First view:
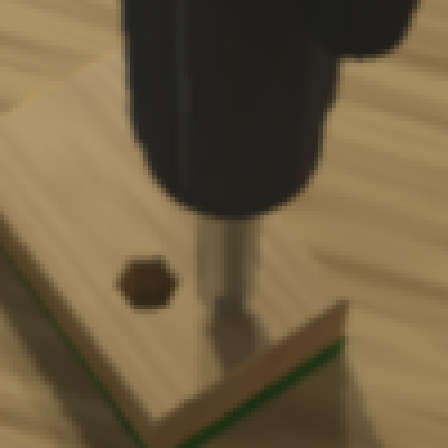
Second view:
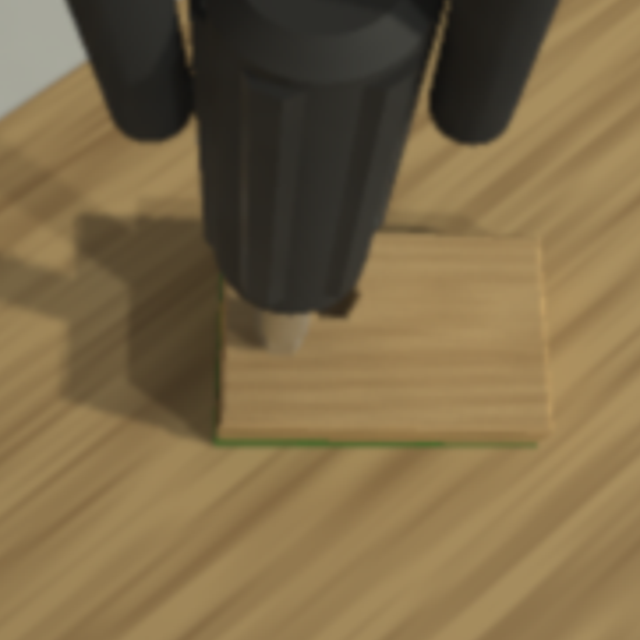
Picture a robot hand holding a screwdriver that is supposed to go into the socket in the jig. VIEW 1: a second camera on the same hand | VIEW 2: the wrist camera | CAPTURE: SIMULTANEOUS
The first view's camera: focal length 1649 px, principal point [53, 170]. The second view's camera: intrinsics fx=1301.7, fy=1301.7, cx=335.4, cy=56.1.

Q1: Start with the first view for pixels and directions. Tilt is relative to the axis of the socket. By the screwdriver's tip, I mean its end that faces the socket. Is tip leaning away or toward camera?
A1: away

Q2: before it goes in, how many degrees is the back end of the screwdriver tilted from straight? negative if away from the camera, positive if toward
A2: +2.8°

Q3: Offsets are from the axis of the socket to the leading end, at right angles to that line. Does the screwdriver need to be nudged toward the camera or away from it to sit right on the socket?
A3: Away from it

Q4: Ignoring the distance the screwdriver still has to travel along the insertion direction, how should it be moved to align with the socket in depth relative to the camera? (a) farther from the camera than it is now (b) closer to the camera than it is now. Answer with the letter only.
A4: a

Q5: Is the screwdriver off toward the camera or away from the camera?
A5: toward the camera

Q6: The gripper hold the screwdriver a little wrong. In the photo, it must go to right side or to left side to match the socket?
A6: Left side

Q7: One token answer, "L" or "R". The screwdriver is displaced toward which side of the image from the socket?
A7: R

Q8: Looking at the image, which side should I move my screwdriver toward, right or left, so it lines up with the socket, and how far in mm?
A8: Left, 11.6 mm
